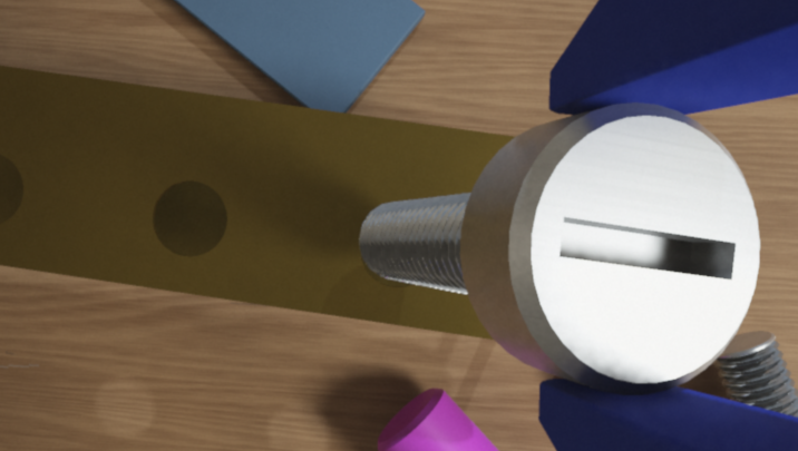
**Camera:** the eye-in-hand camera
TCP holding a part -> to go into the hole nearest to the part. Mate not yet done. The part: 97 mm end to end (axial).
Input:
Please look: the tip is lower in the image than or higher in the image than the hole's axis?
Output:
higher
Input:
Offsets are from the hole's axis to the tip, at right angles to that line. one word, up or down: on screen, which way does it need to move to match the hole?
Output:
down
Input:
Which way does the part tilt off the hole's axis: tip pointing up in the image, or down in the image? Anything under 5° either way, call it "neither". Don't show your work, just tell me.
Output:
neither
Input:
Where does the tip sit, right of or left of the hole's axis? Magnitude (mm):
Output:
1 mm left
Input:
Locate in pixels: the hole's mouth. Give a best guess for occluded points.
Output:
(397, 249)
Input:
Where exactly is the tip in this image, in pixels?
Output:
(394, 241)
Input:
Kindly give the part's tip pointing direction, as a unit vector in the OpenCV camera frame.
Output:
[-0.27, -0.01, 0.96]
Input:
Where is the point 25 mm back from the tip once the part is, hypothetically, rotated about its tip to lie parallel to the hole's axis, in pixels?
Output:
(396, 243)
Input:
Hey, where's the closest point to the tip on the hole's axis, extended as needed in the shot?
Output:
(398, 250)
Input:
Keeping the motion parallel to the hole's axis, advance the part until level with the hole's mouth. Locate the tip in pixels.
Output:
(394, 239)
